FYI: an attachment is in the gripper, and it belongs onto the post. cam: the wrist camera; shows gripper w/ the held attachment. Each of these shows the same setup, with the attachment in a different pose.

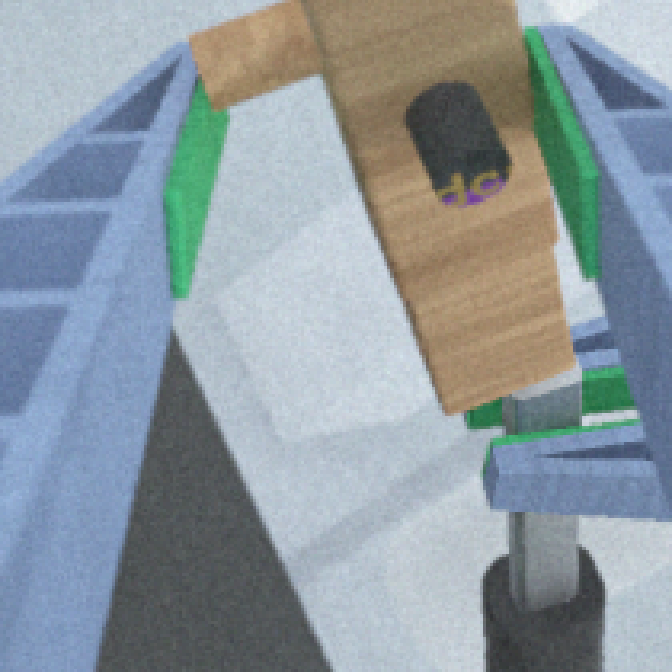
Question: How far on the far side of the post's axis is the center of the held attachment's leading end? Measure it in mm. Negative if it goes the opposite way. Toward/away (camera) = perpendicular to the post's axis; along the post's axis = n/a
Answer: -2.1
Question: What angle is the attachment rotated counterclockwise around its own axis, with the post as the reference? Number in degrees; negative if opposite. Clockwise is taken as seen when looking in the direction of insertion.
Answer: -1
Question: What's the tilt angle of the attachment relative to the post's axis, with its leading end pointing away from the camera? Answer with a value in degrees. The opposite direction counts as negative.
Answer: 1
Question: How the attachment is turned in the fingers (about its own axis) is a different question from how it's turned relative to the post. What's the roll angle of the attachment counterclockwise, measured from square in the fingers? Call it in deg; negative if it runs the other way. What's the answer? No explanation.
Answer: 16
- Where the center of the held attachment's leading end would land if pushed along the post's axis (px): [494, 388]
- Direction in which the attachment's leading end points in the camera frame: [0.20, 0.71, 0.68]

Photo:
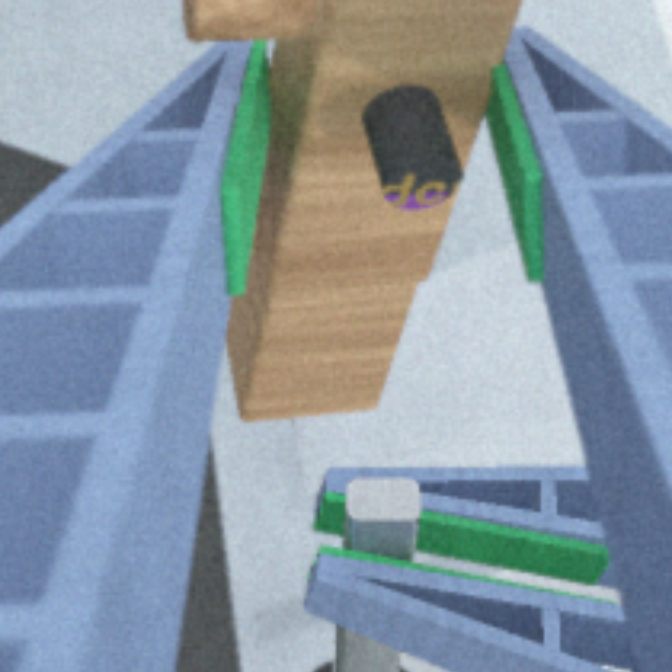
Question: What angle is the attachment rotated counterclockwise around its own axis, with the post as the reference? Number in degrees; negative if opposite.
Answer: 11
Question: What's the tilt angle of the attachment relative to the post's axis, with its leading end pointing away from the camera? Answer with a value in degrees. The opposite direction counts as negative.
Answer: 0
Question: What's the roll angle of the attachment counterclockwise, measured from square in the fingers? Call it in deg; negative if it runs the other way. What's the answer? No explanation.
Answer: 11
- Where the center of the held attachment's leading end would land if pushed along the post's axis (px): [295, 494]
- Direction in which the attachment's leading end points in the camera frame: [-0.17, 0.75, 0.64]

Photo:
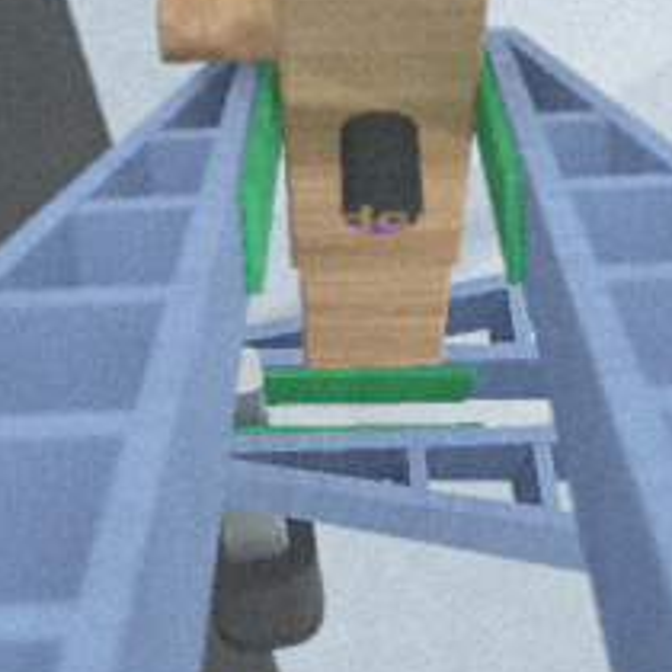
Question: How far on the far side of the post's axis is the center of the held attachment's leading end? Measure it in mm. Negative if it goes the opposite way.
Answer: 3.2
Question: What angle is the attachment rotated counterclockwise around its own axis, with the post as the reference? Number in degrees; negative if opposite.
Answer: -9
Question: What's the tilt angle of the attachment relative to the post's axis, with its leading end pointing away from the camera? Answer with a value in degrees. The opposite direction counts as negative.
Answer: 0
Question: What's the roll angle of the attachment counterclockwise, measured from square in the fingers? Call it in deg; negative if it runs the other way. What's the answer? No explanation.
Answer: 0
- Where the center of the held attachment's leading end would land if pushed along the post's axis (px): [371, 327]
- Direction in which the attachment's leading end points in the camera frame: [0.00, 0.64, 0.77]
